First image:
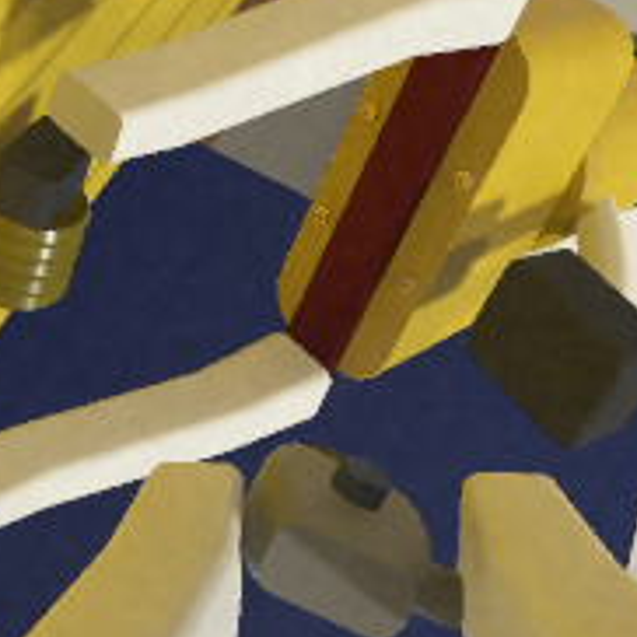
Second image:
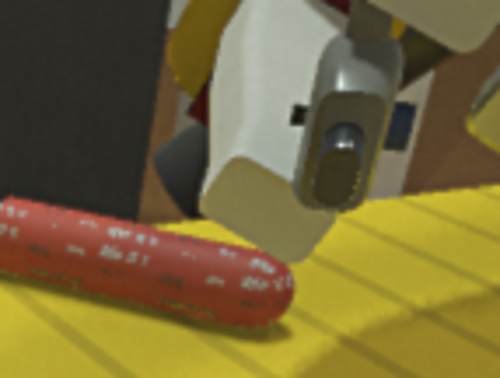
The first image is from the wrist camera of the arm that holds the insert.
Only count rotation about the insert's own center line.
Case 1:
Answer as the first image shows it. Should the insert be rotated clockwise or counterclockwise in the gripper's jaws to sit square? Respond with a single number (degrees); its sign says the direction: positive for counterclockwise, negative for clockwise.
24
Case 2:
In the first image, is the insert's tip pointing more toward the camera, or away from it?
away
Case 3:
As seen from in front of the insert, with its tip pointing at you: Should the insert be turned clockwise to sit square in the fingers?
yes
